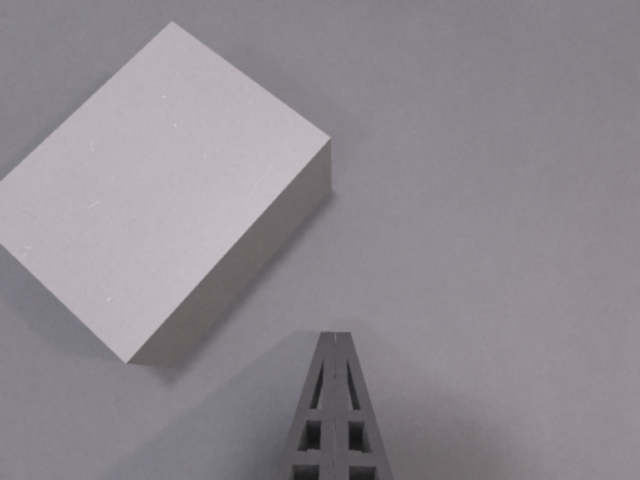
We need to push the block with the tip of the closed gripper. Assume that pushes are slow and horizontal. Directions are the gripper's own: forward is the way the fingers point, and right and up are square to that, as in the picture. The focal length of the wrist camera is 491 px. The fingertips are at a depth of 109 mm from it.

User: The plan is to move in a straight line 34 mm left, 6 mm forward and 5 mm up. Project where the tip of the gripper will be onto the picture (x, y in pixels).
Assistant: (186, 301)

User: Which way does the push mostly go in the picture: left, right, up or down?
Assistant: left

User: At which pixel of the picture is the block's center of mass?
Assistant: (172, 198)

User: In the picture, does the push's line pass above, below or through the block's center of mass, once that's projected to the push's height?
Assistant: Below it

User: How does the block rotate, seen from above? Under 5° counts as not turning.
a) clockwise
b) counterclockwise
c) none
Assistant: a

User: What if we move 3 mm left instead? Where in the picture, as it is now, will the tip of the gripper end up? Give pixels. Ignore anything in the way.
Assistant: (322, 338)
